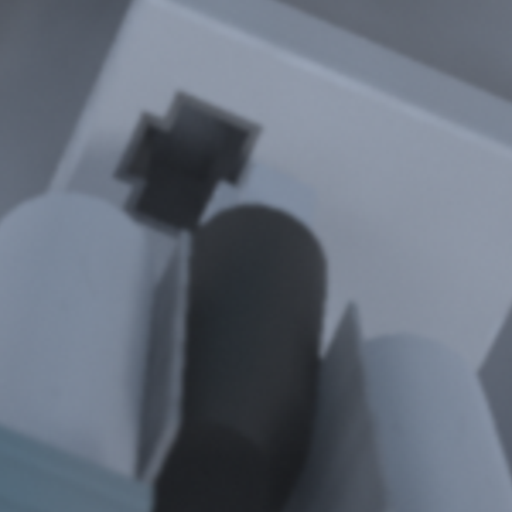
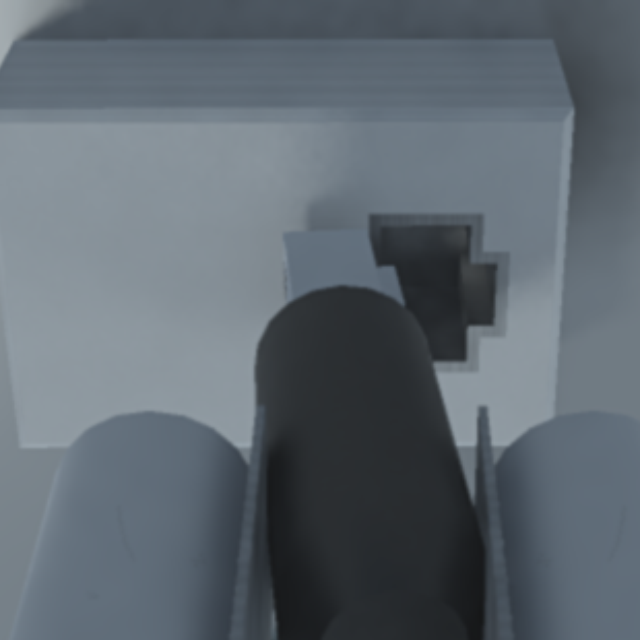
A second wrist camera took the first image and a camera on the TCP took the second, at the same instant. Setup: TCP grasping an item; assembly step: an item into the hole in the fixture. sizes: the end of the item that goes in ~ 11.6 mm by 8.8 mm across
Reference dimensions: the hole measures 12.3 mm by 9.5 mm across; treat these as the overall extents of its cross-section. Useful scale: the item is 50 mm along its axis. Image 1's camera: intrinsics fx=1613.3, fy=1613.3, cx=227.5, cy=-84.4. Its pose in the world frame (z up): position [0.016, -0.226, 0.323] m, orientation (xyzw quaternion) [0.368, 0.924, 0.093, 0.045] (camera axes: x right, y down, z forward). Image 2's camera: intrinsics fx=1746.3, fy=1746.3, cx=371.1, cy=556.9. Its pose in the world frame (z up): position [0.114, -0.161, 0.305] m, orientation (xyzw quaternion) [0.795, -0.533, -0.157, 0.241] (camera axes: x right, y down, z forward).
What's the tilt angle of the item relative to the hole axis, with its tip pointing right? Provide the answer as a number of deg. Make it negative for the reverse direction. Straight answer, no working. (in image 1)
5.0
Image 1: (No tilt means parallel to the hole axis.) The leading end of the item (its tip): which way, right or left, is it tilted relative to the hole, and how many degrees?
Right, 5.0°
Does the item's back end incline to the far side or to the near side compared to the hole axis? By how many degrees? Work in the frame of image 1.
near side, 1.8°
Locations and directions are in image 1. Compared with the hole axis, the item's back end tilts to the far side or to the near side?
near side
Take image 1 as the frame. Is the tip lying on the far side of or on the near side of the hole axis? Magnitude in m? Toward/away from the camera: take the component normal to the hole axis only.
far side, 0.0042 m
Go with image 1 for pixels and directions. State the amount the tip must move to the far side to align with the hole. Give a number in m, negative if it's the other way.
-0.0042
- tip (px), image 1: [261, 225]
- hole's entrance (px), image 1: [191, 171]
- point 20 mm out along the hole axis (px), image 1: [182, 254]
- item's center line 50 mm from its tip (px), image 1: [201, 494]
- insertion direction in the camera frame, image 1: [0.02, -0.21, 0.98]
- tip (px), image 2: [325, 296]
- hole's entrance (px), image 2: [425, 295]
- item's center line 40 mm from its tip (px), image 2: [376, 570]
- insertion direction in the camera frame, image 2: [-0.01, -0.55, 0.83]
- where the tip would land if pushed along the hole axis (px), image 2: [326, 281]
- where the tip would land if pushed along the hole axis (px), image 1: [261, 214]
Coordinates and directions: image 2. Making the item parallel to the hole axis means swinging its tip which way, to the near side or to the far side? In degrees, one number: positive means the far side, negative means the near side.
-0.1
